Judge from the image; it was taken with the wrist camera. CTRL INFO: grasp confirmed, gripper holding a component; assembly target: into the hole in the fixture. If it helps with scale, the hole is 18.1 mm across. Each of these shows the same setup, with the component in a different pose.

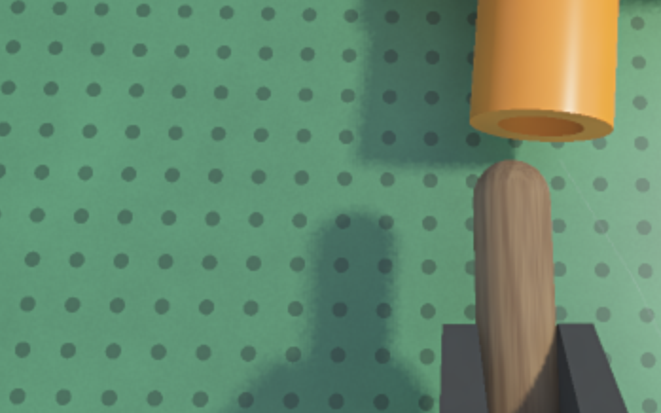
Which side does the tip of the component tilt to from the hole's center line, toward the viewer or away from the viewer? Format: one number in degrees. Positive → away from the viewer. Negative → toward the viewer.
2
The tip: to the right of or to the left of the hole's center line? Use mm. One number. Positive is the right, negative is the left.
-6

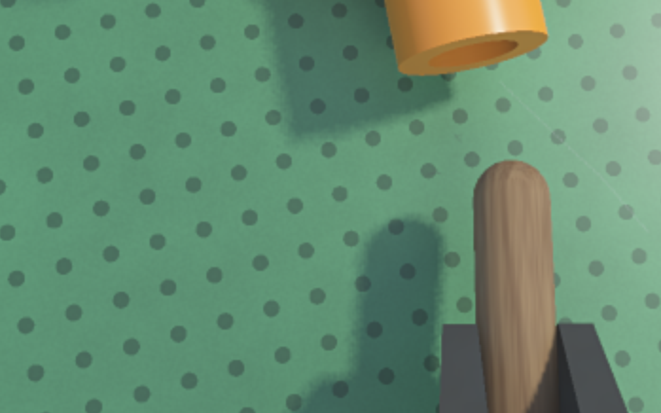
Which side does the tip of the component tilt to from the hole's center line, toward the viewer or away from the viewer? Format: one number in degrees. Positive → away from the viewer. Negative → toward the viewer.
8
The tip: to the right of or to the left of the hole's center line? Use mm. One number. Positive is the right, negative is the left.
3

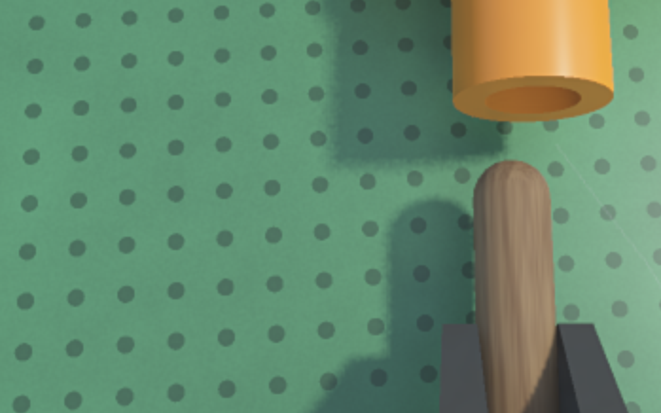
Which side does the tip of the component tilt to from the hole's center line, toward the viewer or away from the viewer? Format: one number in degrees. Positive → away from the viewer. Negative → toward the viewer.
0
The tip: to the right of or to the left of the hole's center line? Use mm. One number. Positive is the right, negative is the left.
-5

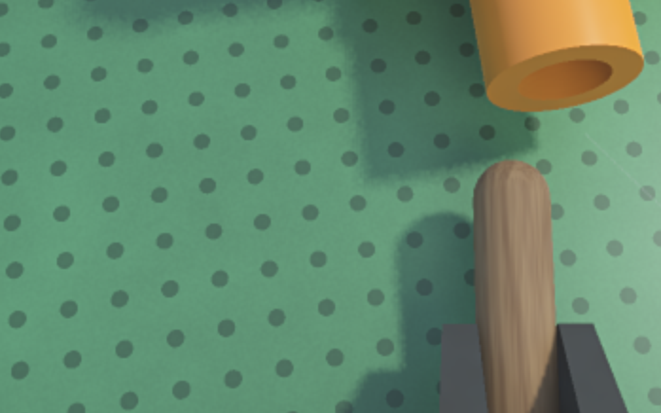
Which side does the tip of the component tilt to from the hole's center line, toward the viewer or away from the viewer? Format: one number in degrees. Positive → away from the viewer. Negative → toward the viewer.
-4
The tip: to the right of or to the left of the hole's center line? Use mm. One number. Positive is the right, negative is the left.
-13

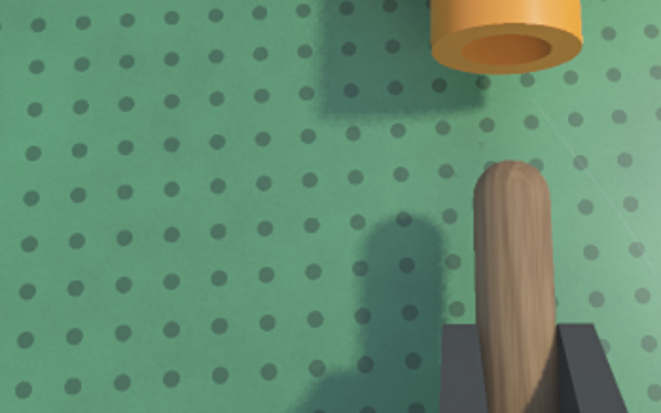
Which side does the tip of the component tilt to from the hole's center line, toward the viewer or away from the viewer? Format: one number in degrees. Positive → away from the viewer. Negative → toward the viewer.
0
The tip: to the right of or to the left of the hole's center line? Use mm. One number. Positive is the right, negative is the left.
0

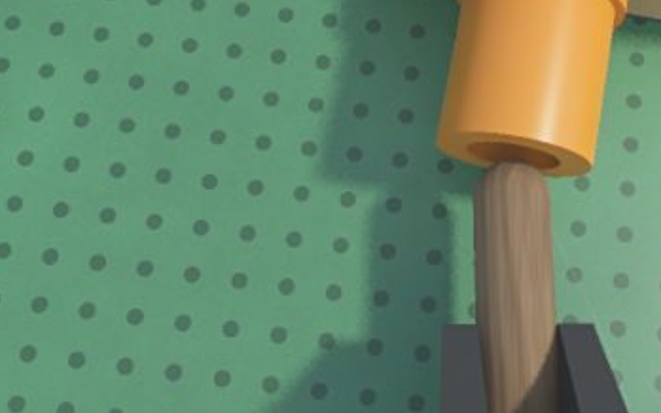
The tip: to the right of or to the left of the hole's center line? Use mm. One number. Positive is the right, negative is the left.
0

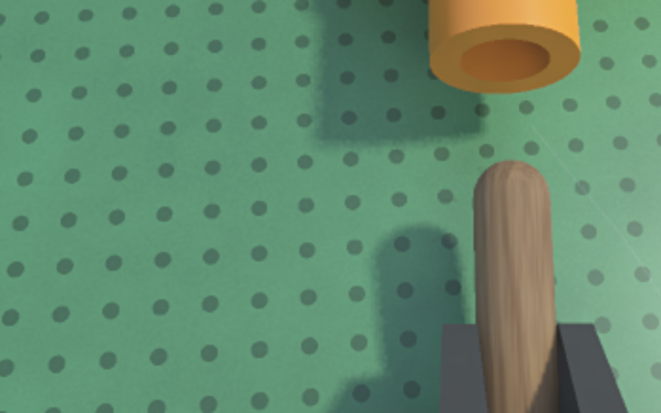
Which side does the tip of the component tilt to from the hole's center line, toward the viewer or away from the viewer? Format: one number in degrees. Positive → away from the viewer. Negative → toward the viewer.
-8
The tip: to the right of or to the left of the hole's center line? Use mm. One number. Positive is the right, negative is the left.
0
